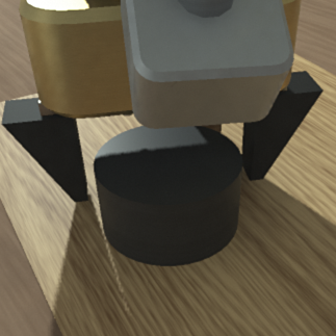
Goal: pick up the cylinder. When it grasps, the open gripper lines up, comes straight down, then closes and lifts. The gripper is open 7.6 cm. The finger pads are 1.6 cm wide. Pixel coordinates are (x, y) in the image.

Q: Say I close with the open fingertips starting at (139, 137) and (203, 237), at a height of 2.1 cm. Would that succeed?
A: Yes.
